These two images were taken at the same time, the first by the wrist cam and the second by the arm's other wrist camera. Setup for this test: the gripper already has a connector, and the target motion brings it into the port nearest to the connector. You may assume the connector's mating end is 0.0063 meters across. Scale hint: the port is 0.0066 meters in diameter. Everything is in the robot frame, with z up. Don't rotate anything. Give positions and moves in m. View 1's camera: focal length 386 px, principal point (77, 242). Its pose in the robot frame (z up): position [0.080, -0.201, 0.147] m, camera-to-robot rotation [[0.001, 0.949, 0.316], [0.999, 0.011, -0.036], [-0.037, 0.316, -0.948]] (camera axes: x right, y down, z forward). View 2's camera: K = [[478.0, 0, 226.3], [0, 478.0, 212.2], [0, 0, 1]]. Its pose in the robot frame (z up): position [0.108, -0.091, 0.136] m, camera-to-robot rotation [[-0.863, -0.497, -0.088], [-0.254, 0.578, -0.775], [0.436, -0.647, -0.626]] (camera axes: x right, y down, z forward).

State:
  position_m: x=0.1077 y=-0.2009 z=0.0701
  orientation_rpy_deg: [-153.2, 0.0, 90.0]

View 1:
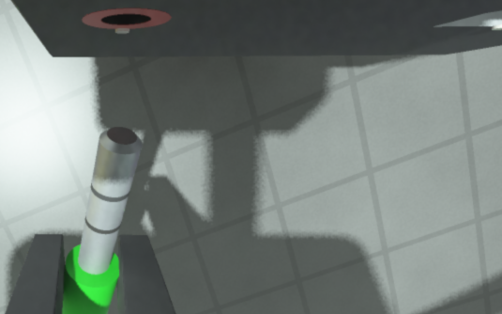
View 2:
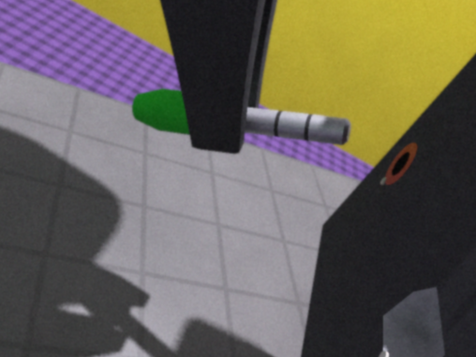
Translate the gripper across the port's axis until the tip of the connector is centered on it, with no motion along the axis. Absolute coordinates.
x=0.1077 y=-0.2009 z=0.0701

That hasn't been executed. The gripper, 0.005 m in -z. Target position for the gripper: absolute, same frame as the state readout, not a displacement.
x=0.1077 y=-0.2009 z=0.0651
